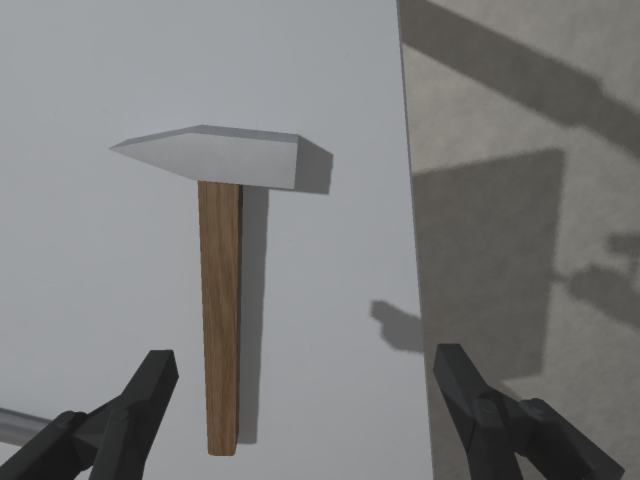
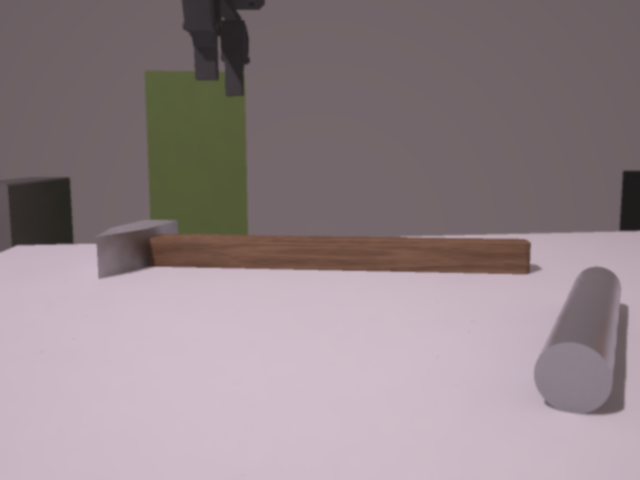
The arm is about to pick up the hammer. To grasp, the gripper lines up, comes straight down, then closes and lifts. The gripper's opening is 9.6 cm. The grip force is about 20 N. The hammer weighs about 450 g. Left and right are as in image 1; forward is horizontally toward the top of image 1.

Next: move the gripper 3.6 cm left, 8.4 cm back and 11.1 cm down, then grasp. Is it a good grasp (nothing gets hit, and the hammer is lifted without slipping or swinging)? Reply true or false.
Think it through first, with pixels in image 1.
Open fingertips: (192, 339) and (324, 336)
Their height above the table: 1.0 cm
Way in: clear.
The fingers overlap it by 0.9 cm from their tips.
Width at the pads: 2.3 cm
Once gripped, the pads press on it about 5° from head-on.
Weight: about 450 g
Center of mass: (225, 185), 11.8 cm horizontally from the middle of where it's gripped
That's more twist than the pads can resist.
Answer: false

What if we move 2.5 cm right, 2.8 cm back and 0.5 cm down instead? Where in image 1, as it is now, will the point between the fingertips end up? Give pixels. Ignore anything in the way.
(368, 400)

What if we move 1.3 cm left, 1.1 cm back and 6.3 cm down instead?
(281, 290)

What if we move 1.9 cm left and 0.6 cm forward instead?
(253, 350)

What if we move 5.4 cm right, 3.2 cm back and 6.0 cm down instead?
(404, 323)

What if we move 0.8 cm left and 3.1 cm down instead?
(288, 310)

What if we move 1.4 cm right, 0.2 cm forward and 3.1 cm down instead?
(337, 305)
